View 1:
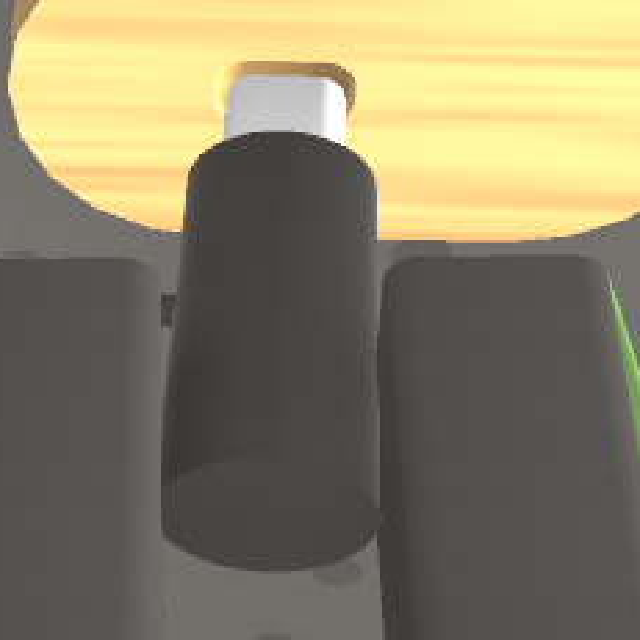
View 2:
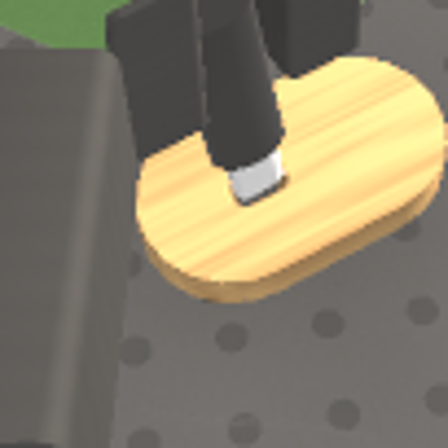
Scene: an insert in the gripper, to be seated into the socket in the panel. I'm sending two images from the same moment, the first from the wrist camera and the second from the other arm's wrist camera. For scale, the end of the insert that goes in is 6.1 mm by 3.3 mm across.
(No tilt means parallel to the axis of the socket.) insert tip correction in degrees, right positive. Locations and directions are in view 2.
-7.7
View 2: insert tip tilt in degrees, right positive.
7.7
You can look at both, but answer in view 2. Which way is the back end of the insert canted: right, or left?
It's canted left.
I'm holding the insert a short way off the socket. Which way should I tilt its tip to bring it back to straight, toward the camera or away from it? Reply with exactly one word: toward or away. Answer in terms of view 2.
away
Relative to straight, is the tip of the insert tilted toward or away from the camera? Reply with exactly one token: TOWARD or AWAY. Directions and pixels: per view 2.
TOWARD
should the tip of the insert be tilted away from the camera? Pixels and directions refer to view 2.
yes
